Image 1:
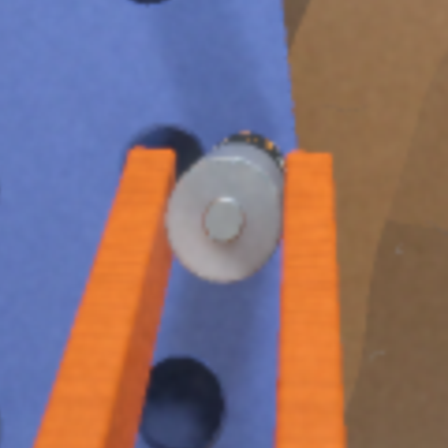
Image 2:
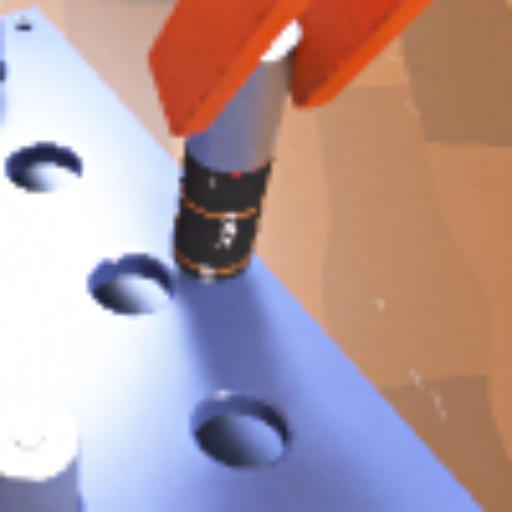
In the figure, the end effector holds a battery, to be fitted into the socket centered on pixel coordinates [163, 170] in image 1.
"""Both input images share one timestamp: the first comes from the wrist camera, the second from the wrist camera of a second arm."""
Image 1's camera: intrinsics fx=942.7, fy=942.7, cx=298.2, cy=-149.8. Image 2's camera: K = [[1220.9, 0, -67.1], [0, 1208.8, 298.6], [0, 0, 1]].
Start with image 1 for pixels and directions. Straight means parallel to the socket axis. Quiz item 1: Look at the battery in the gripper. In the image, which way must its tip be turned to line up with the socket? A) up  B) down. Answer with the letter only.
B
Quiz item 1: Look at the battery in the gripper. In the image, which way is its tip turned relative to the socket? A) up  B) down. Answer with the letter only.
A
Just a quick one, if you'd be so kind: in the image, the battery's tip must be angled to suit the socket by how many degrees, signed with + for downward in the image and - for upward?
+5°
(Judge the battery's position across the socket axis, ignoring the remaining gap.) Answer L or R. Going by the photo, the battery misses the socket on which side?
R
